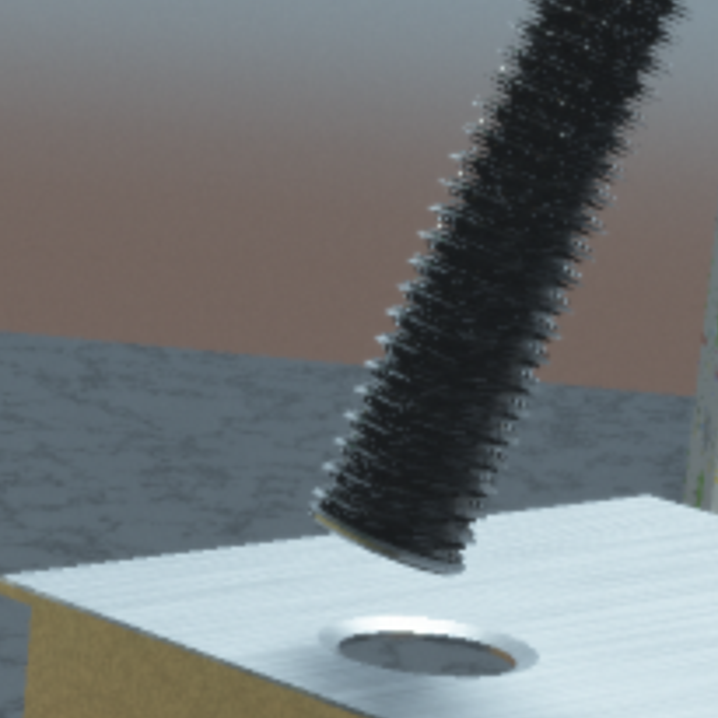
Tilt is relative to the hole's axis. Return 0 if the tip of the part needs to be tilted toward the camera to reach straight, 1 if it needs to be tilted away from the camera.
1
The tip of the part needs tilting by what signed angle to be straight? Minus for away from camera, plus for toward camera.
-4°
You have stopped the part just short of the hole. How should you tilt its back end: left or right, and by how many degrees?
Left, 17°
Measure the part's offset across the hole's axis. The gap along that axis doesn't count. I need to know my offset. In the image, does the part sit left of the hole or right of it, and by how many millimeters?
Left of it, 5.0 mm
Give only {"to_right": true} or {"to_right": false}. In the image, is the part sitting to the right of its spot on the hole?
{"to_right": false}
